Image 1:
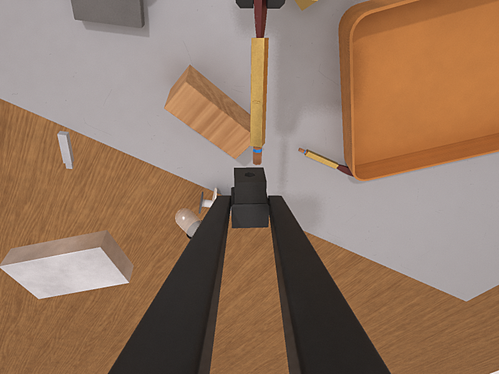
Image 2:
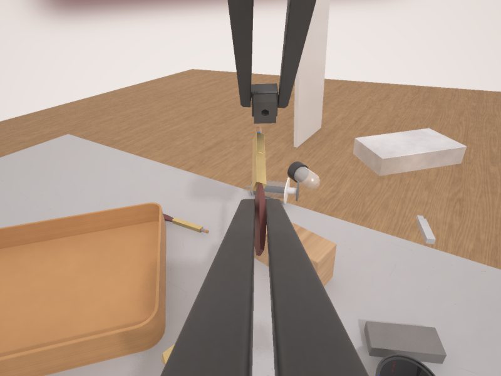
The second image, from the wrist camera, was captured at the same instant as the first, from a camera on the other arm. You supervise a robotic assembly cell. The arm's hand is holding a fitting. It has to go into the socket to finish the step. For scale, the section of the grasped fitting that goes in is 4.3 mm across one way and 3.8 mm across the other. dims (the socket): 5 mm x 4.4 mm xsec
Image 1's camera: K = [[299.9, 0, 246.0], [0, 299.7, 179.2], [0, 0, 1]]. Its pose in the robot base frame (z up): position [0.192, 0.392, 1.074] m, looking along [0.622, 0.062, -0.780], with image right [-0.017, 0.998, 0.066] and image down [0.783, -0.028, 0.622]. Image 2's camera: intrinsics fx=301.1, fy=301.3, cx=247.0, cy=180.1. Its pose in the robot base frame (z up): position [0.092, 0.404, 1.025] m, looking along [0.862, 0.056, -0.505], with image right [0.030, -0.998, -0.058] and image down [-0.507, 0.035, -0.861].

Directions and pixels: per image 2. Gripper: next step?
Roll the fitting 22 degrees counterclockwise, as seen from its tail end. Move the fitting 5 mm right and 11 mm closer to the camera. Then guide it straight in.
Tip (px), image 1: (257, 163)
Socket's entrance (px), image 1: (249, 174)
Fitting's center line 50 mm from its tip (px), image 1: (259, 51)
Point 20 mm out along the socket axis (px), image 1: (250, 132)
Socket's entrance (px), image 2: (265, 113)
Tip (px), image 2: (258, 128)
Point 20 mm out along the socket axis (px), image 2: (265, 130)
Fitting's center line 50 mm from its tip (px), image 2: (259, 180)
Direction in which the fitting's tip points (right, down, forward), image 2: [0.02, -0.67, 0.74]
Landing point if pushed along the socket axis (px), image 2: (258, 128)
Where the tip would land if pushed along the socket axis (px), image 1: (257, 164)
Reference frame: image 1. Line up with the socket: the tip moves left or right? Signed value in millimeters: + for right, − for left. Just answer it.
-4
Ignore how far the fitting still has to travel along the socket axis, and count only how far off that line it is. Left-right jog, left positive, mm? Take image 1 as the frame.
4 mm
